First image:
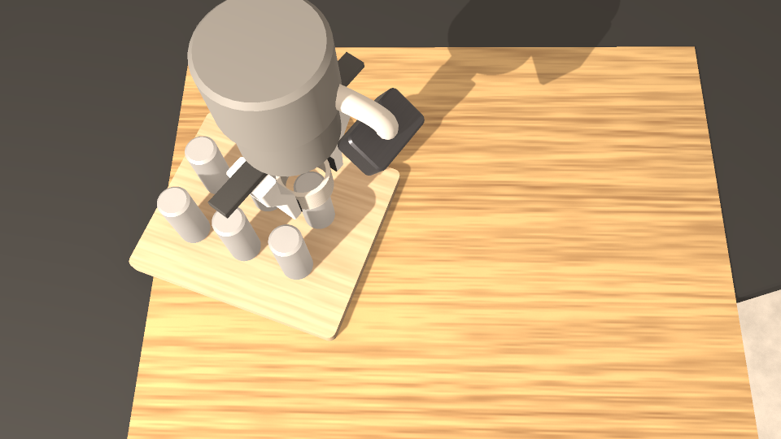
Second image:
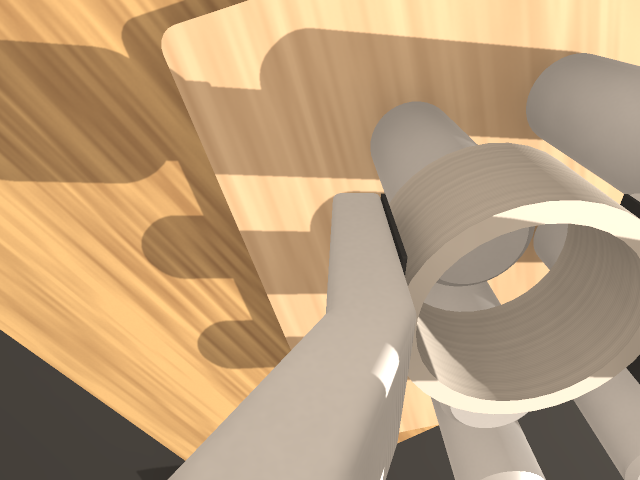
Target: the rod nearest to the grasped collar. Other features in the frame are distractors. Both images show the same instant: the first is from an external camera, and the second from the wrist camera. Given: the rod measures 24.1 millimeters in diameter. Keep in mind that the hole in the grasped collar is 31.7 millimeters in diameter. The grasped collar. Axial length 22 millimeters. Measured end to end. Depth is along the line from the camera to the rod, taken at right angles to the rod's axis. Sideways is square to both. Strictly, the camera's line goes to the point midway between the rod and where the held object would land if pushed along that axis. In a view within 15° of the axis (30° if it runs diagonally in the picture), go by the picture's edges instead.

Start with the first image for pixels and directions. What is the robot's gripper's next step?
It's lined up and straight, so push it straight on.
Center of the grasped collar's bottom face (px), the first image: [307, 185]
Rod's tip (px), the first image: [309, 185]
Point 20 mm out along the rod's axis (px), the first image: [305, 172]
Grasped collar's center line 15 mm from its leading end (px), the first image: [304, 176]
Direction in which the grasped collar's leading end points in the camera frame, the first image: [0.04, 0.39, 0.92]
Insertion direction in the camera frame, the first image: [0.04, 0.39, 0.92]
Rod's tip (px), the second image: [472, 238]
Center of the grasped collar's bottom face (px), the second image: [478, 243]
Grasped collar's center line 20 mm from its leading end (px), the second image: [524, 314]
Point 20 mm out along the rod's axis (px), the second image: [517, 308]
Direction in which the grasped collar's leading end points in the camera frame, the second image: [-0.02, -0.50, 0.86]
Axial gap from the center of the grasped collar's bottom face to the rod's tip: 0 mm
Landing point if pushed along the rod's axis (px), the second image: [478, 242]
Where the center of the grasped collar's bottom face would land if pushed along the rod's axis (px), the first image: [307, 185]
